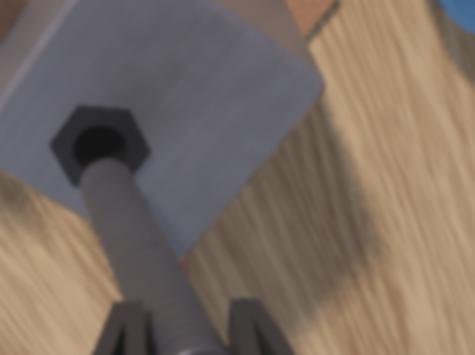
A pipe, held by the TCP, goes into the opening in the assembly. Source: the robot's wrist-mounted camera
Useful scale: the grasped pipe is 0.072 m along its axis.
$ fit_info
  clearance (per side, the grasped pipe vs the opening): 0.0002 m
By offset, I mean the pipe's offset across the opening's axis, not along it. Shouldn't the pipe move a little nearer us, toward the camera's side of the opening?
Yes
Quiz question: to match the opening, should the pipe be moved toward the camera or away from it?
Toward it
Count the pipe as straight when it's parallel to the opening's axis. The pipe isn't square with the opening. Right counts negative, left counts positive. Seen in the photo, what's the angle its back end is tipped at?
-10°
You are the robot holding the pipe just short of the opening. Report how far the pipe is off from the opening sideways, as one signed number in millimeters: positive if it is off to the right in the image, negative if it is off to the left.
+1.4 mm
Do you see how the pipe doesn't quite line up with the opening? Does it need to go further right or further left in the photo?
It needs to go further left.
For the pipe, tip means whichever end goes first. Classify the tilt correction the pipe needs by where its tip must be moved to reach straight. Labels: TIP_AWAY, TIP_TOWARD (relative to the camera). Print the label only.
TIP_TOWARD
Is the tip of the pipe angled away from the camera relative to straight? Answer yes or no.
yes
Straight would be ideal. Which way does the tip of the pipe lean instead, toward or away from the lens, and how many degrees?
Away from the lens, 8°
